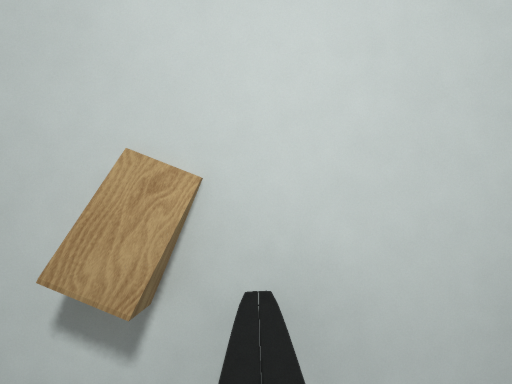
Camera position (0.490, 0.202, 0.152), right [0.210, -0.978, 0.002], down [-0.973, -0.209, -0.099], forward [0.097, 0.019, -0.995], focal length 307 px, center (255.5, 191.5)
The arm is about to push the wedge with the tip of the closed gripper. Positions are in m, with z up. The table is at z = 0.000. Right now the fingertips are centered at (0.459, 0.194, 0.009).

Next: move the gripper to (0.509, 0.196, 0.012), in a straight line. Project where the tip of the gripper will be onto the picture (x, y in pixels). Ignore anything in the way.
(276, 184)

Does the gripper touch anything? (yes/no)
no

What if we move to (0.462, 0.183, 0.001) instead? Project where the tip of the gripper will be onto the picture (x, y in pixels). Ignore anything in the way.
(282, 289)

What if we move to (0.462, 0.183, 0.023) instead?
(288, 301)
